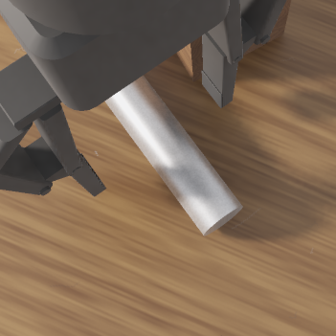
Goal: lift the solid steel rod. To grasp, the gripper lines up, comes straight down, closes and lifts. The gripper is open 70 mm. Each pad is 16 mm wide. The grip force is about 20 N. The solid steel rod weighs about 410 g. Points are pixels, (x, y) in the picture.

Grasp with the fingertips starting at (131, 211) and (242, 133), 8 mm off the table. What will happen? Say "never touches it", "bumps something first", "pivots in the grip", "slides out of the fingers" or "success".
success
